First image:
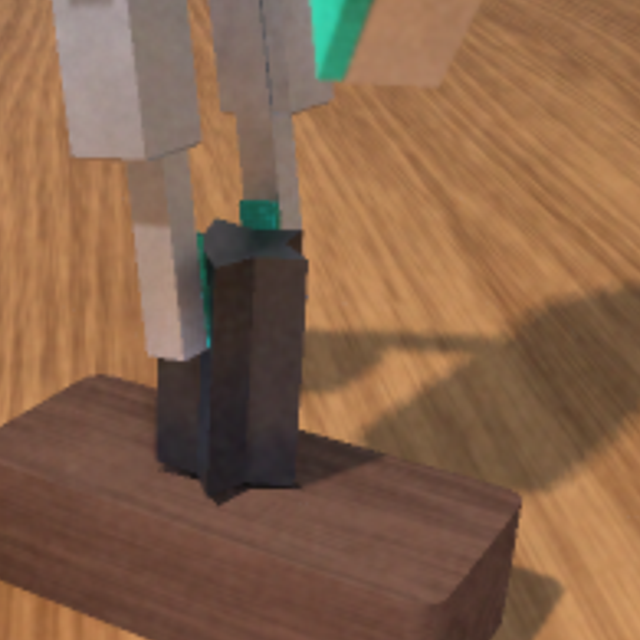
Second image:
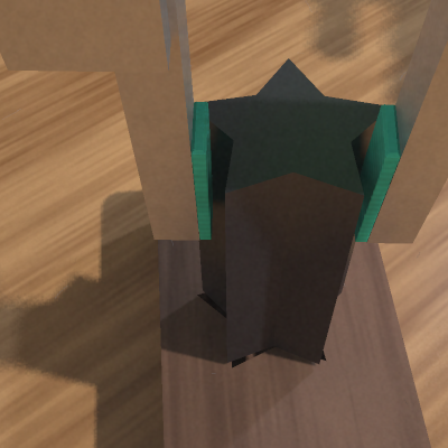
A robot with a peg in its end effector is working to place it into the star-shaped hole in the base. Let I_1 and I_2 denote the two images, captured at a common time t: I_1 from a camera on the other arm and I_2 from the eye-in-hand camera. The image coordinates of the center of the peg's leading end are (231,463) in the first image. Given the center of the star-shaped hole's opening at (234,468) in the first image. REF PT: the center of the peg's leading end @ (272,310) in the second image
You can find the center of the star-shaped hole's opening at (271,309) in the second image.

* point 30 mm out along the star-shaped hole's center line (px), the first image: (239,352)
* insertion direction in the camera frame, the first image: [0.01, 0.93, 0.36]
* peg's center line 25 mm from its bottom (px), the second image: (279,245)
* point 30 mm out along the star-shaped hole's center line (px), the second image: (279,229)
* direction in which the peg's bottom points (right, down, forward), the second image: [0.00, 0.50, 0.86]
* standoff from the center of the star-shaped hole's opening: 1.1 mm
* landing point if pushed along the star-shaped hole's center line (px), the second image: (272,312)
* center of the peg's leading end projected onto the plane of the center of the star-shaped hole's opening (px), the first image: (230,467)
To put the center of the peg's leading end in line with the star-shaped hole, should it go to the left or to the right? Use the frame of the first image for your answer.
right
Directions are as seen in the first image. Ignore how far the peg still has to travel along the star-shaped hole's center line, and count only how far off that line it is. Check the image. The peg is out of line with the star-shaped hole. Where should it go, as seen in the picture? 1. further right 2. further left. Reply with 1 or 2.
1
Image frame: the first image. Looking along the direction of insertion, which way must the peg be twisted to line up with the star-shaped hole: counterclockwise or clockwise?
counterclockwise
